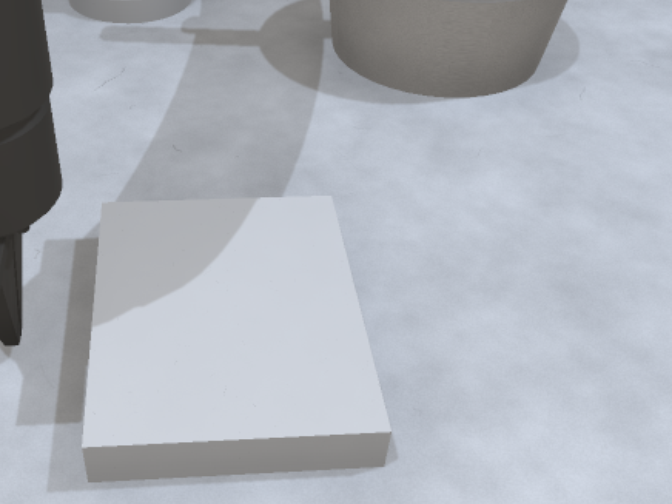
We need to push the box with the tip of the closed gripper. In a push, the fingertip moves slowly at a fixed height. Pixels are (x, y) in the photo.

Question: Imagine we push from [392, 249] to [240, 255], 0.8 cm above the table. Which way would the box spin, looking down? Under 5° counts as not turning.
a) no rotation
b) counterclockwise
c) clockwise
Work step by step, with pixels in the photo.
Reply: In the photo, it goes mostly left.
The center of mass is at [226, 319].
The push's line passes above the center of mass.
Pushing left, above the center of mass, turns it counterclockwise.
Answer: b
